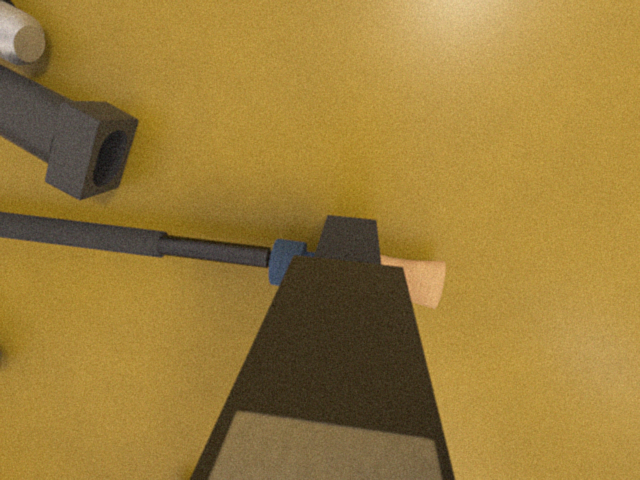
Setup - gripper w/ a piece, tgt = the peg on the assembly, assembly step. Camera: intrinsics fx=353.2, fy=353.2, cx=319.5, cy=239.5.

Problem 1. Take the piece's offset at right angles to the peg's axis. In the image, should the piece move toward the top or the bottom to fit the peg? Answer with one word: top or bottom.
top
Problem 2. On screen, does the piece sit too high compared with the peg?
No
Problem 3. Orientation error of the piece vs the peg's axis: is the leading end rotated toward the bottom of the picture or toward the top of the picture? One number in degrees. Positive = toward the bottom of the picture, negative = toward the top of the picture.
-1
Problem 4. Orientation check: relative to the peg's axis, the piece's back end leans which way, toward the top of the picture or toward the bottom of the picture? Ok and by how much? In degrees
Down, 1 degree
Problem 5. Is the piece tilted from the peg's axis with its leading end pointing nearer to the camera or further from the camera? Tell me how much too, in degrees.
0 degrees
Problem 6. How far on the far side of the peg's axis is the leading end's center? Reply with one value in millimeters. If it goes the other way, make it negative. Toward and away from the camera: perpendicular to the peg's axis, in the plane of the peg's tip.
1.7
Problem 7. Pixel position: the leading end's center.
(274, 261)
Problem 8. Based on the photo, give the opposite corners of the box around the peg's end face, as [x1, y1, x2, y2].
[265, 247, 271, 268]
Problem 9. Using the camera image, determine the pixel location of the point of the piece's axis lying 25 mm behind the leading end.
(335, 270)
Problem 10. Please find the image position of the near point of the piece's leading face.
(269, 261)
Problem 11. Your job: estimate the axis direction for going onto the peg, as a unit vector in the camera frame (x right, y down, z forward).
[-0.99, -0.12, 0.09]
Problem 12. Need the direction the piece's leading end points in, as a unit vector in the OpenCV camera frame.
[-0.99, -0.13, 0.09]
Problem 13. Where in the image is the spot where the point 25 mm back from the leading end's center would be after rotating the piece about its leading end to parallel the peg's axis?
(335, 269)
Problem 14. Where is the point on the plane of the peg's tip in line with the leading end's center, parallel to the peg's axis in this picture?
(269, 260)
